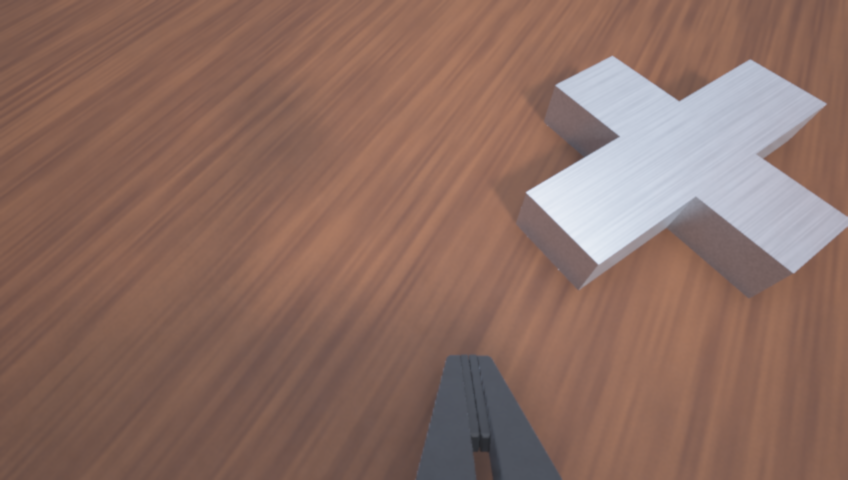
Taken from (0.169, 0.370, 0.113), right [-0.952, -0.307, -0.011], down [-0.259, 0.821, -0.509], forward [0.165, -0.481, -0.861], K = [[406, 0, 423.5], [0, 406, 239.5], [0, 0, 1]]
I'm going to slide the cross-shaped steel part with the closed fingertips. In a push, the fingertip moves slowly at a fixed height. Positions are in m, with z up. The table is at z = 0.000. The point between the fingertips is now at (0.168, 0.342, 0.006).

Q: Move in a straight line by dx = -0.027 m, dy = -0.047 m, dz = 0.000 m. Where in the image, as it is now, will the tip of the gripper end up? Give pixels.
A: (594, 241)

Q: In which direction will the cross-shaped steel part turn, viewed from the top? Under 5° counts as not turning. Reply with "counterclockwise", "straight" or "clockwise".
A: straight
